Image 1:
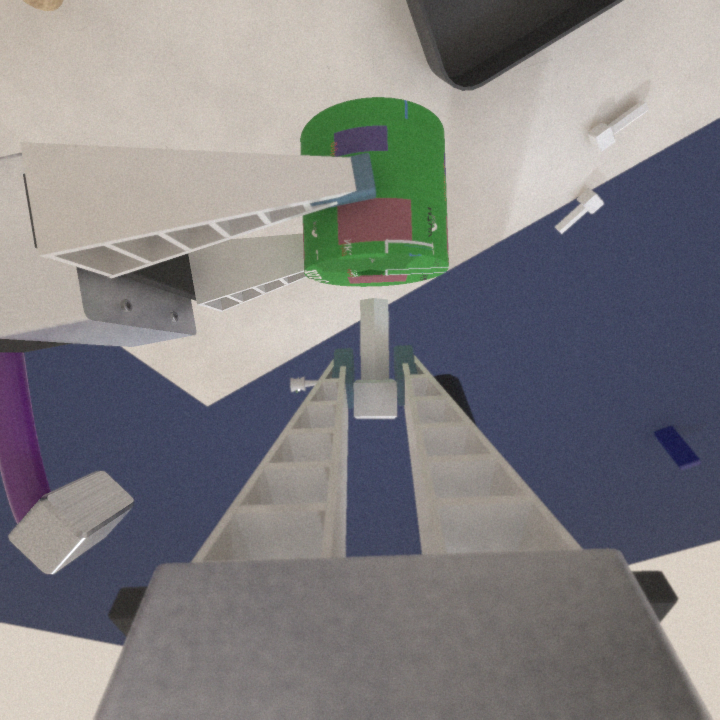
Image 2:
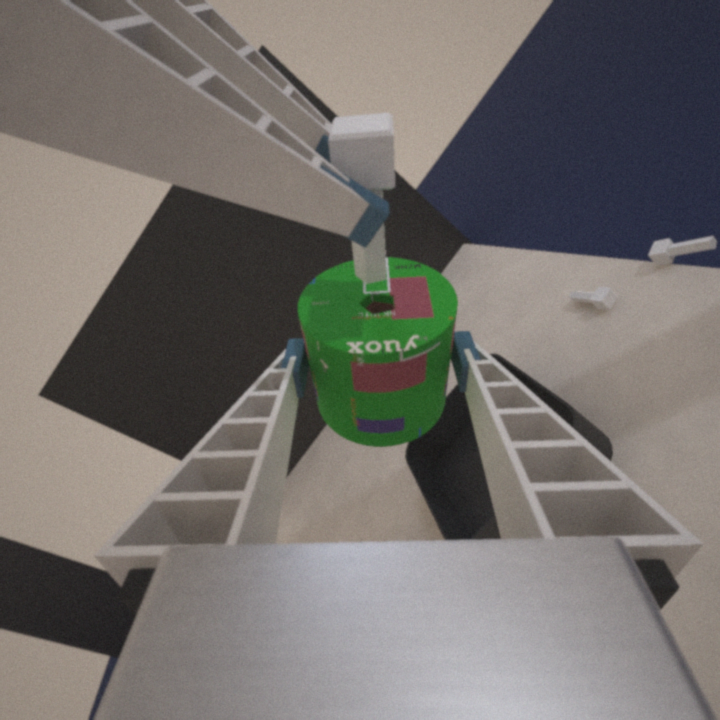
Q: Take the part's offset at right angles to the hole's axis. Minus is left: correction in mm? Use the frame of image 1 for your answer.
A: -1.0 mm
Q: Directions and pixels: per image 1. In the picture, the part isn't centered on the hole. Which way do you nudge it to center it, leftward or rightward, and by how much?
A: Leftward, 1.0 mm
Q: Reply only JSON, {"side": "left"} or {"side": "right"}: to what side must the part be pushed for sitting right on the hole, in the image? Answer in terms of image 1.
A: {"side": "left"}
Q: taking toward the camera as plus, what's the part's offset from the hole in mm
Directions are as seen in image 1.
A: +1.8 mm
